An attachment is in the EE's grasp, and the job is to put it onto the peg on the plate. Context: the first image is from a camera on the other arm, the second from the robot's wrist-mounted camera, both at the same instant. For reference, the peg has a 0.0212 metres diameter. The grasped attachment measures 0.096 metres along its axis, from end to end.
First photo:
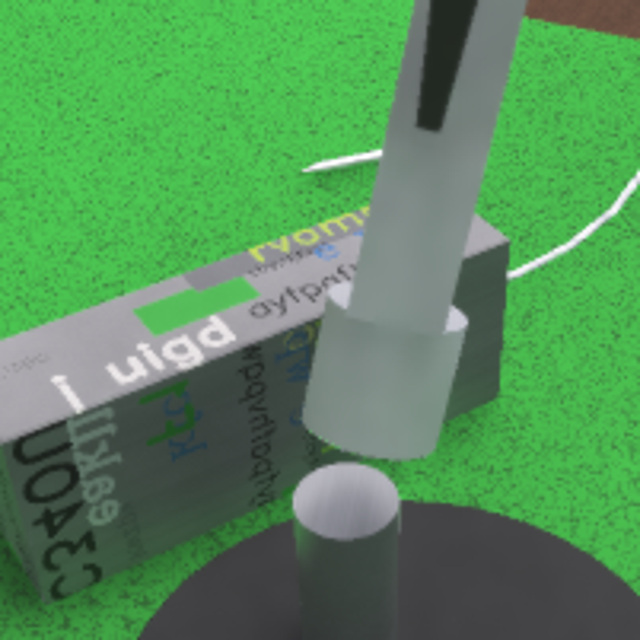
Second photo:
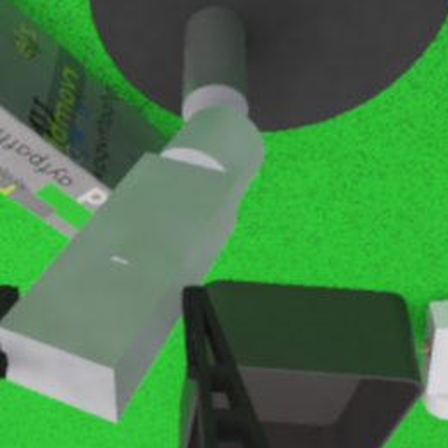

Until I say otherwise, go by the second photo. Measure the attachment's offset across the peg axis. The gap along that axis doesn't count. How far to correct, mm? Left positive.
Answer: 2.5 mm
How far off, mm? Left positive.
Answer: -2.5 mm
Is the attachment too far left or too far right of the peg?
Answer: right
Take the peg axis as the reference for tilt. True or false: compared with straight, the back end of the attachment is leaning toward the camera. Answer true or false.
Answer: true
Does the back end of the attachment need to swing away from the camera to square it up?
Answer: Yes
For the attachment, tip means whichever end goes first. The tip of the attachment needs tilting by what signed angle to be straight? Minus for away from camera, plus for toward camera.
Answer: +12°
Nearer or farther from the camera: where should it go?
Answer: farther
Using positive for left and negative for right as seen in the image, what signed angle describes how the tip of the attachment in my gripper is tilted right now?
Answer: -21°
